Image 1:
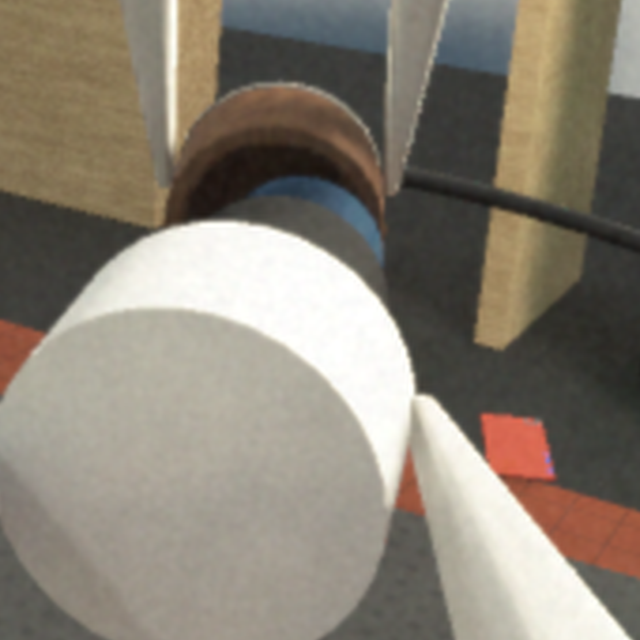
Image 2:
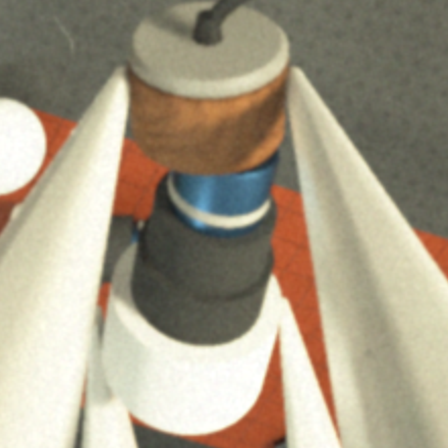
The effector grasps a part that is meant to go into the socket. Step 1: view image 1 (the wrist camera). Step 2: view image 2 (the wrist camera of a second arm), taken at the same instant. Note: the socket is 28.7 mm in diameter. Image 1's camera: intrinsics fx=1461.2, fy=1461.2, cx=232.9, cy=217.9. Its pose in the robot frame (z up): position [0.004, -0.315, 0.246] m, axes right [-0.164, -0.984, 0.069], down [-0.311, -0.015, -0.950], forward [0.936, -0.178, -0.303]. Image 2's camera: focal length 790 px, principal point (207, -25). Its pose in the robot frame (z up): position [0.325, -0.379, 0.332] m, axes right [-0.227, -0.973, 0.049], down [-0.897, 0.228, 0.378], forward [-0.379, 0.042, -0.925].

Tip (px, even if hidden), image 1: (304, 250)
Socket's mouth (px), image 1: (273, 230)
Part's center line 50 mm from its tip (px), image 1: (233, 393)
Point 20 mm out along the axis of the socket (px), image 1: (268, 283)
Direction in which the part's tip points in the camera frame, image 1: [0.23, -0.34, 0.91]
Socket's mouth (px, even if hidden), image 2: (207, 124)
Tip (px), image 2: (229, 141)
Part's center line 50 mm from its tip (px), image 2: (196, 291)
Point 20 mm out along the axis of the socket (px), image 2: (207, 189)
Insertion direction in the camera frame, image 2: [0.00, -0.89, -0.46]
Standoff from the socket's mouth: 6 mm
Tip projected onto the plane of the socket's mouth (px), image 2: (229, 122)
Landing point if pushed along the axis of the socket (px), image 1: (305, 236)
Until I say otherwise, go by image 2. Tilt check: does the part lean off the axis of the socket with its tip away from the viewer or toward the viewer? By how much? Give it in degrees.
Away, 2 degrees
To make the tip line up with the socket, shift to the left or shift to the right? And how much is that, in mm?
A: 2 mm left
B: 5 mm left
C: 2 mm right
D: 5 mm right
B
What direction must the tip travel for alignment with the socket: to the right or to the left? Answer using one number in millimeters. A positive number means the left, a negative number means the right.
5
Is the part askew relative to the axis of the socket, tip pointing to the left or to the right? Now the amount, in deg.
Right, 9 degrees
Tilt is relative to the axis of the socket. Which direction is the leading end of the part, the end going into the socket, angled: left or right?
right
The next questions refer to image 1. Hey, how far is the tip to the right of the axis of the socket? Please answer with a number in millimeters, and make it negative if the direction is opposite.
5
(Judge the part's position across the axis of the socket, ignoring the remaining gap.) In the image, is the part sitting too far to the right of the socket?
Yes
